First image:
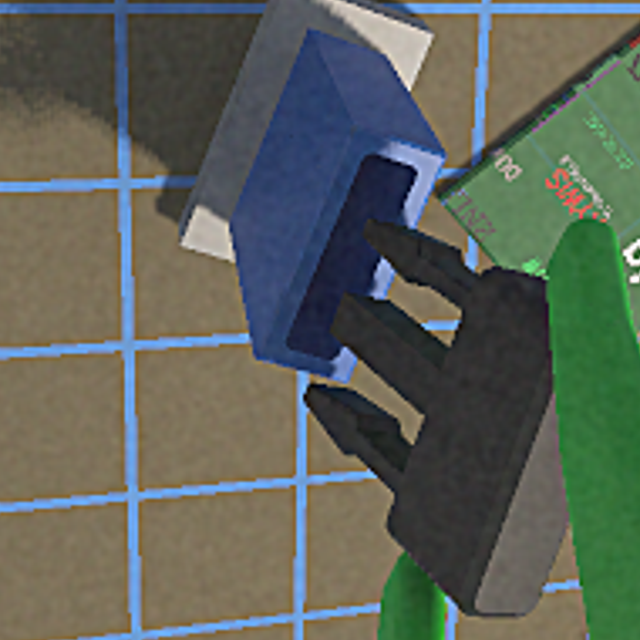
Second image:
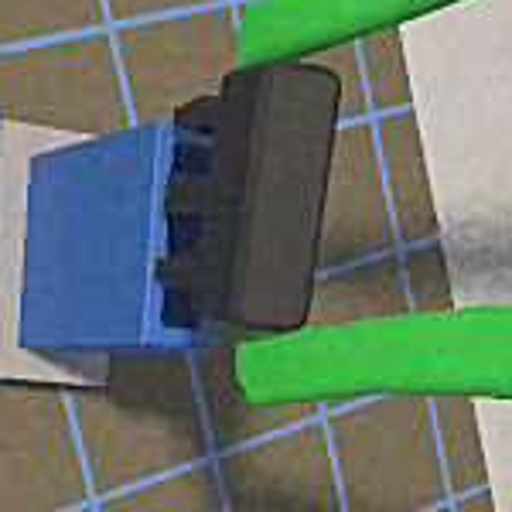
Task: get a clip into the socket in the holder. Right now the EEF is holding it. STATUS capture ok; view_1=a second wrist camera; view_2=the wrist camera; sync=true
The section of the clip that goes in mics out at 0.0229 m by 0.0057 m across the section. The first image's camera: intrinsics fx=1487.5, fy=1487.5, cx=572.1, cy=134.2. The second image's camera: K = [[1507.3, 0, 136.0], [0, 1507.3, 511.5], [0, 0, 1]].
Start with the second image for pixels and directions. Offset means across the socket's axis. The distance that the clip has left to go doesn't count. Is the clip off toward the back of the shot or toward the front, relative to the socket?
Toward the front
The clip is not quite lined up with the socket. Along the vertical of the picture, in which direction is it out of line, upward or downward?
Upward
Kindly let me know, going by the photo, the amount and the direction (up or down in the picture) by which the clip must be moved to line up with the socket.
Down, 5.1 mm
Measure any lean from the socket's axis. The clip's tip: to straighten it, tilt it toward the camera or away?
Toward, by 16.4°.
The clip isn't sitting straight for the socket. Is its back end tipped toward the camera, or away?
Toward
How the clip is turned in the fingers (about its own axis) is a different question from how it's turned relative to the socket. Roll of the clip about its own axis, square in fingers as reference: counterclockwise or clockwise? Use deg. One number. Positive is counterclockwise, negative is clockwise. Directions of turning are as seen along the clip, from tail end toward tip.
-3.5
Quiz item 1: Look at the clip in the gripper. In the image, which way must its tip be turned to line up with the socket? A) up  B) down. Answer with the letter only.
B
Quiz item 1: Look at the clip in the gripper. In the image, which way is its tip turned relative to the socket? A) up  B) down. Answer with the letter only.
A
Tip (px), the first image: x=357, y=314
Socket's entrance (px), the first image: x=350, y=258
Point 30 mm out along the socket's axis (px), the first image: x=402, y=398
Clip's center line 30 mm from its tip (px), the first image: x=505, y=437
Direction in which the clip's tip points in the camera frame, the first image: [-0.55, -0.27, 0.79]
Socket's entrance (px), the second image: x=187, y=237
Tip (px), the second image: x=186, y=195
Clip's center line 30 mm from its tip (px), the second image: x=263, y=198
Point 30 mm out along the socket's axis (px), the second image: x=329, y=216
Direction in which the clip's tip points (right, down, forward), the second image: [-0.24, -0.21, 0.95]
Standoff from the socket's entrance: 2.7 mm
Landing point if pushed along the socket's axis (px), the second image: x=174, y=197
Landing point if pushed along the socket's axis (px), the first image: x=354, y=303
